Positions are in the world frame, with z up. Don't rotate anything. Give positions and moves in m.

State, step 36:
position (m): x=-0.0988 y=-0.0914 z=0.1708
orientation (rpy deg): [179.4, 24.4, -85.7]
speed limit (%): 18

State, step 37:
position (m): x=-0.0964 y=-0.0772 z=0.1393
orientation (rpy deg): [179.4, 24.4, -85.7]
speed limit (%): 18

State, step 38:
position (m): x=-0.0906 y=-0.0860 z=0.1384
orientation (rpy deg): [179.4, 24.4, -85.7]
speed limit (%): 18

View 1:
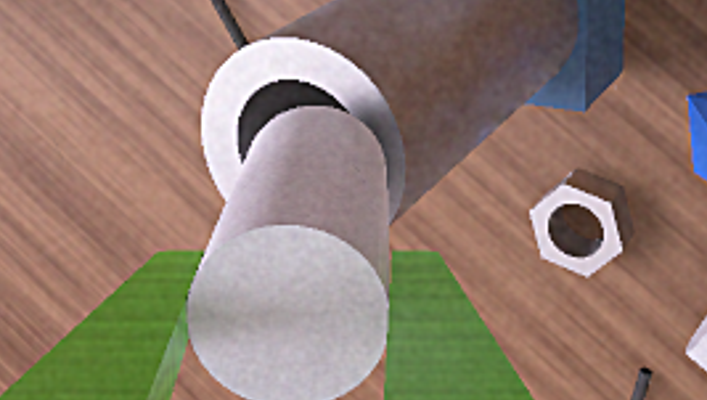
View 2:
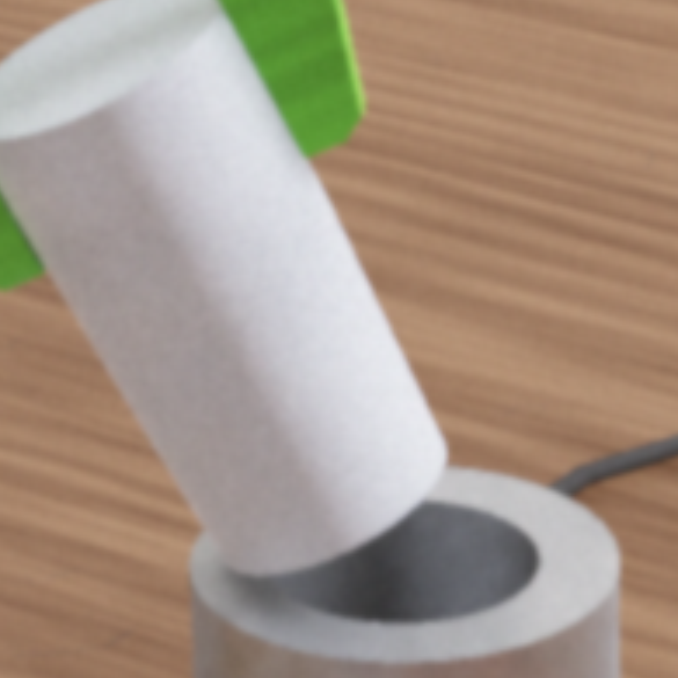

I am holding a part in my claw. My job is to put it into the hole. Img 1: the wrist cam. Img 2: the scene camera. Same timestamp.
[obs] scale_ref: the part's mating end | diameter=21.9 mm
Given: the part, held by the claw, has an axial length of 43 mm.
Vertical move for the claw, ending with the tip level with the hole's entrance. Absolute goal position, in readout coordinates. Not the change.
x=-0.0906 y=-0.0860 z=0.1331
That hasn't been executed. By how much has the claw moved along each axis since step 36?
x=0.0082 y=0.0054 z=-0.0324
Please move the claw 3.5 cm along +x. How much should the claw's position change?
x=0.0350 y=0.0000 z=0.0000
